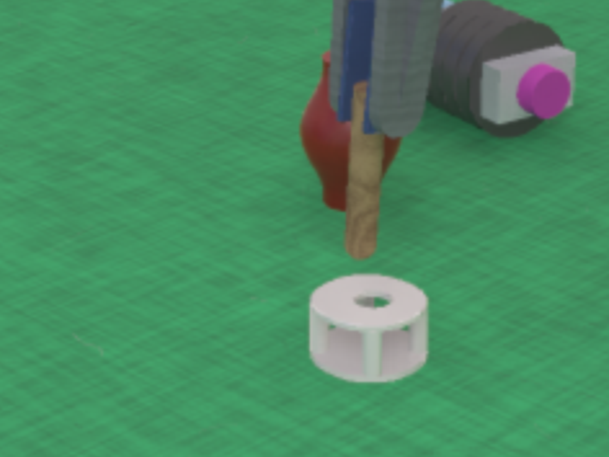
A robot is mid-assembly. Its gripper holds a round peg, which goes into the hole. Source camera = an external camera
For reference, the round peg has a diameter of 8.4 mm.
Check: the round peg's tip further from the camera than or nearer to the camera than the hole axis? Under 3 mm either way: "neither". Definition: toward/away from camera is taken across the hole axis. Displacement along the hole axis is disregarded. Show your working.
Tip at (359, 257), hole at (372, 298)
Gap along the axis ≈ 7.1 mm
Pushed straight in, it lands at (359, 282)
Its miss has a component of 16.7 px further from the camera
Scale that way ≈ 1.69 px/mm
Offset = 16.7 / 1.69 = 9.9 mm
Final answer: further
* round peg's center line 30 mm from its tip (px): (366, 153)
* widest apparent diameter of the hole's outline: 37 px
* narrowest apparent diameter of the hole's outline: 16 px
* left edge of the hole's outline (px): (354, 298)
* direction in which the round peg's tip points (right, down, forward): [-0.01, 0.89, 0.46]
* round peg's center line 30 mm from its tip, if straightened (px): (360, 151)
